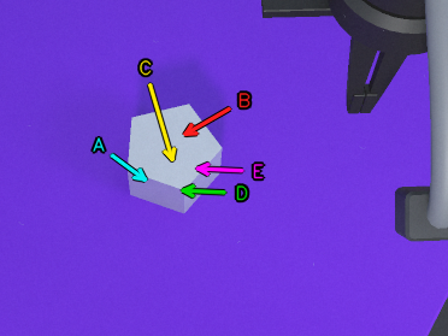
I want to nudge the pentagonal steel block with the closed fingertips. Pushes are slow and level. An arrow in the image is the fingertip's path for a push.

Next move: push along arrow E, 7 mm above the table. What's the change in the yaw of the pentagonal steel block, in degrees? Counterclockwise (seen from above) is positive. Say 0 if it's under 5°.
0
